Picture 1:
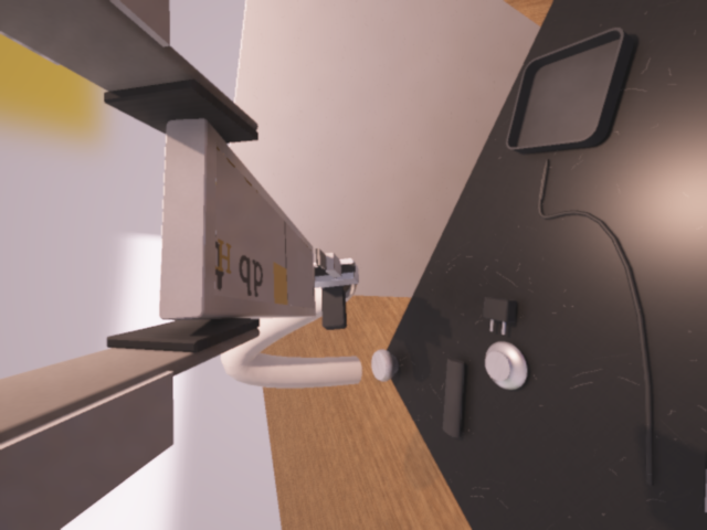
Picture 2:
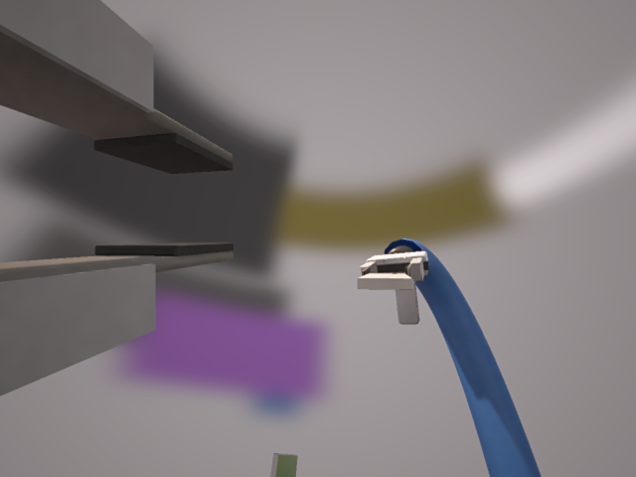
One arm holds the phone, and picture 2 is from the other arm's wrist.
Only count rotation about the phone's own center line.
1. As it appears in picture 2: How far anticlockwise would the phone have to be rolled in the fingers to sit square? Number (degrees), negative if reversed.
+4.0

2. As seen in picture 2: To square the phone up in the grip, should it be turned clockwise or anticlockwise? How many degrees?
4.0° anticlockwise

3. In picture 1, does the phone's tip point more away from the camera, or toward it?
Away

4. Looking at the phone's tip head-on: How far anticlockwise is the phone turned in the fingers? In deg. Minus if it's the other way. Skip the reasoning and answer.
-4.0

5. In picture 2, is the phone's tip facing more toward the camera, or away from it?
Toward

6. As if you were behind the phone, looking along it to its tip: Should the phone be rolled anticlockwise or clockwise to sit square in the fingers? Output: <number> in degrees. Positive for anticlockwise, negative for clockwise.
-4.0
